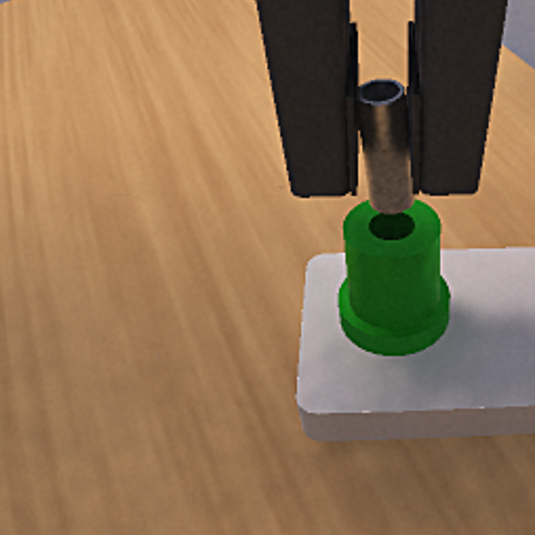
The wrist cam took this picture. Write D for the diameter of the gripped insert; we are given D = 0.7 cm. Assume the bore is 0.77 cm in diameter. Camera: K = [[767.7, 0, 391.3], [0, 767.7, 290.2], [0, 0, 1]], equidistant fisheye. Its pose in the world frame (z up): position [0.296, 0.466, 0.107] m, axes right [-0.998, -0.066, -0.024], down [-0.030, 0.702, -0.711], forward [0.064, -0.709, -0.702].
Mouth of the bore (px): (391, 225)
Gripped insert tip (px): (392, 198)
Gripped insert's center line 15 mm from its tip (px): (383, 117)
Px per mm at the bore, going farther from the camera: 3.9
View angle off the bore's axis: 50.2°
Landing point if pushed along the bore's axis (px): (393, 243)
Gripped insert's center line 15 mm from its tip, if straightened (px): (389, 115)
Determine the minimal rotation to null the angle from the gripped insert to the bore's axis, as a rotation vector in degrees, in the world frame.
[3, -3, 0]
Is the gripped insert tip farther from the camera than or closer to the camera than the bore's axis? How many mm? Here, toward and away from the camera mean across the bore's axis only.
Closer, 5 mm
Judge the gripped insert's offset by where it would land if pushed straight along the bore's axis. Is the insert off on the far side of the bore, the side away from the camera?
No
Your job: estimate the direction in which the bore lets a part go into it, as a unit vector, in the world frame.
[0.00, 0.00, -1.00]
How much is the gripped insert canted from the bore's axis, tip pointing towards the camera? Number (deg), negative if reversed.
-2.3
